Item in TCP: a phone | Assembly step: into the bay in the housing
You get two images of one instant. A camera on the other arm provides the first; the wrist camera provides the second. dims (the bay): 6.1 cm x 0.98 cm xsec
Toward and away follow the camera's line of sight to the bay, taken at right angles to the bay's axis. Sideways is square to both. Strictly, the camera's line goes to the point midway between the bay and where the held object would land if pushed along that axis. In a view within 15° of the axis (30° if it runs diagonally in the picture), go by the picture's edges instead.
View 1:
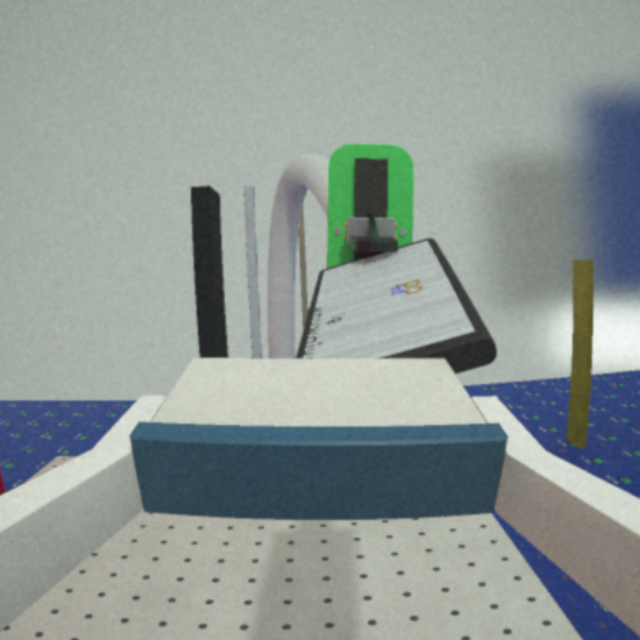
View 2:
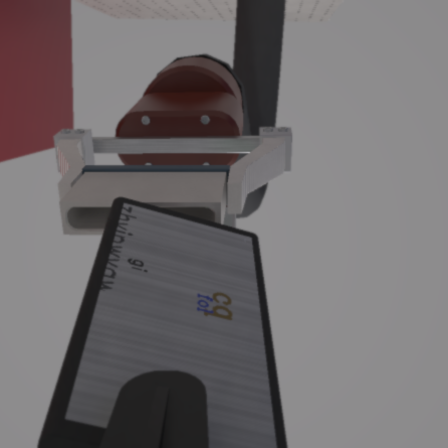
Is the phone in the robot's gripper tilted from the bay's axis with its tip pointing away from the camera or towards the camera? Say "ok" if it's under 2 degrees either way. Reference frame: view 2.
Towards

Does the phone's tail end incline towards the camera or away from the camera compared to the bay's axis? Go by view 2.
Away

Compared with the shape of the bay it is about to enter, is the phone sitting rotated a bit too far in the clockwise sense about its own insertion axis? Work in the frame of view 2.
Yes

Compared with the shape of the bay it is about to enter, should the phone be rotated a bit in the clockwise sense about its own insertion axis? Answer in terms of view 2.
No

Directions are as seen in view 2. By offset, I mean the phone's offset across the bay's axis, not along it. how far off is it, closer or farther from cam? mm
closer, 7.2 mm

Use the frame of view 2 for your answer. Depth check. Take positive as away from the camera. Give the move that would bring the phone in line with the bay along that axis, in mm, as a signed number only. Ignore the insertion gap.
+7.2

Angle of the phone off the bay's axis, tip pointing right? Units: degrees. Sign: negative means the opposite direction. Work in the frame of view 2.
-6.6

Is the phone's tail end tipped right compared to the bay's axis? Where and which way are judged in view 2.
Yes

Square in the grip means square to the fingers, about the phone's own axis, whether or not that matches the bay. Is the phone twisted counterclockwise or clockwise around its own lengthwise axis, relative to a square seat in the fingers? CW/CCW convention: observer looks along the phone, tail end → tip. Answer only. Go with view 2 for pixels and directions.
Clockwise

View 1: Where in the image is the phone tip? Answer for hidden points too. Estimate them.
[390, 378]

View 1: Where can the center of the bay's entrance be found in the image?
[319, 385]

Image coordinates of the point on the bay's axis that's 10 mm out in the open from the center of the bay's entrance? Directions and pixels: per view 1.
[319, 370]

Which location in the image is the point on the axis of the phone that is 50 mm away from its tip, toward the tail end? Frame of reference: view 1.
[383, 311]

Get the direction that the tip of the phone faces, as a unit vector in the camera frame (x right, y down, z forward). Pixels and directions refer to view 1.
[-0.08, 0.39, -0.92]

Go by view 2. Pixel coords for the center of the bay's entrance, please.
[139, 219]

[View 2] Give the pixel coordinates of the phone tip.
[185, 223]

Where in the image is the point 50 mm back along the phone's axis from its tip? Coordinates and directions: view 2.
[180, 298]

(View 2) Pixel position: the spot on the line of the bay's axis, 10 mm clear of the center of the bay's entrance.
[135, 228]

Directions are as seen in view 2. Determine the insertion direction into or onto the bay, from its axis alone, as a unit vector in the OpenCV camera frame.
[0.11, -0.41, 0.90]

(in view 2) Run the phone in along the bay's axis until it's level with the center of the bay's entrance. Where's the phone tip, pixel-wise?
[186, 220]

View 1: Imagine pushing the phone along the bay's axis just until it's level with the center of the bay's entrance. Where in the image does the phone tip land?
[391, 383]

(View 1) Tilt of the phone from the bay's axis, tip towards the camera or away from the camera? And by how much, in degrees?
Away, 5.5 degrees

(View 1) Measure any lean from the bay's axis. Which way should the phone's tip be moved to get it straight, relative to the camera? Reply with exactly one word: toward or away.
toward
